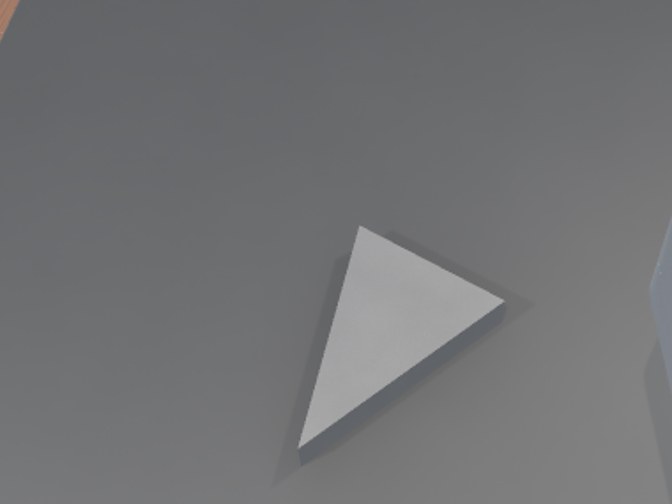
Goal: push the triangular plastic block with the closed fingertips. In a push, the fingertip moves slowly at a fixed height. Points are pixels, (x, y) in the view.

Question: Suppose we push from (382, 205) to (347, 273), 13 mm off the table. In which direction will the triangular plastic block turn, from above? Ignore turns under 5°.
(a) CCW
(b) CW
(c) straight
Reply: a
